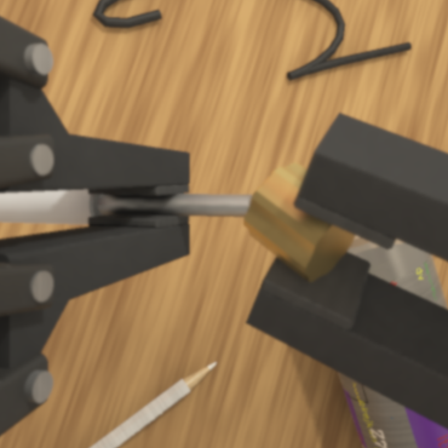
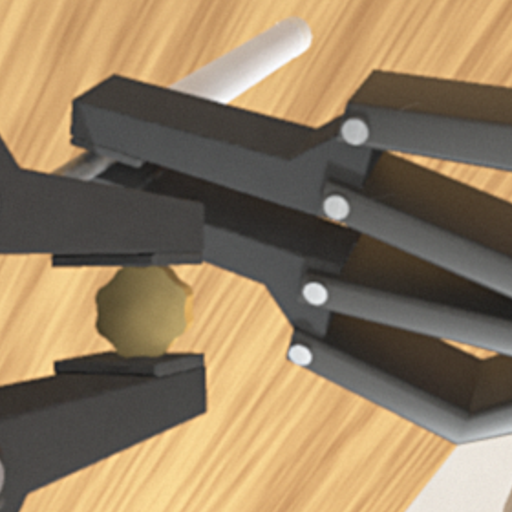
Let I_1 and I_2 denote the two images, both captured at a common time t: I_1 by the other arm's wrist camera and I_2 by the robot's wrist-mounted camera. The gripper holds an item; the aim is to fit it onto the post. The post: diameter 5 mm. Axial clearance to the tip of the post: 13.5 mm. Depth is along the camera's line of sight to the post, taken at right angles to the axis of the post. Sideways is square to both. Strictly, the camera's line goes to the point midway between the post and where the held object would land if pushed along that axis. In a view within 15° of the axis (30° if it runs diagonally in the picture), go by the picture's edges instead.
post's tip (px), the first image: [251, 205]
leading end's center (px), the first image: [272, 198]
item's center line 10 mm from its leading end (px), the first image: [319, 232]
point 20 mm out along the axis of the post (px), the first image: [342, 207]
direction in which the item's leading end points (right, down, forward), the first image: [-0.72, -0.52, 0.46]
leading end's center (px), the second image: [152, 306]
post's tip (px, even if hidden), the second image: [38, 195]
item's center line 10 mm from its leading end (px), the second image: [143, 310]
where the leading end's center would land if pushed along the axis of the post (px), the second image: [190, 270]
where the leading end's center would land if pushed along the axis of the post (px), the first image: [196, 197]
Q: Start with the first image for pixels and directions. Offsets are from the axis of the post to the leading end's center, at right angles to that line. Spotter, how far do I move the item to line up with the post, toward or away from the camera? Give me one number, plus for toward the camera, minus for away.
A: -31.4 mm
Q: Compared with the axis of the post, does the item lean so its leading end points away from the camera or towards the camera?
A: away
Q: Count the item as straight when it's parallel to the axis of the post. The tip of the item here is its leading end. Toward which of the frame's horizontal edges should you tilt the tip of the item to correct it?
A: Toward the bottom edge
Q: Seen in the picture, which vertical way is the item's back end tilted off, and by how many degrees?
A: Down, 32°
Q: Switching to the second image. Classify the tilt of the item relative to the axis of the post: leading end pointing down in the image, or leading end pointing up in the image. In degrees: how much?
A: down, 7°
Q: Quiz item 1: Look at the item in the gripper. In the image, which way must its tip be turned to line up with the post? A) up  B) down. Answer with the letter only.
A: A
